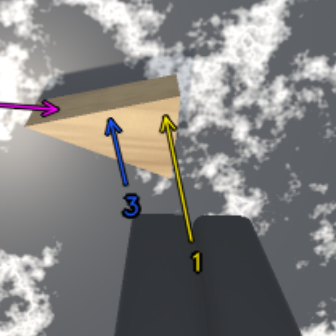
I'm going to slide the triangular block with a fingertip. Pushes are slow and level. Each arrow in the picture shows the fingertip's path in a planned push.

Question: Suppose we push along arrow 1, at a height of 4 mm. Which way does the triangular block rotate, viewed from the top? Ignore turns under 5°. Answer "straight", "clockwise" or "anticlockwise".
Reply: anticlockwise
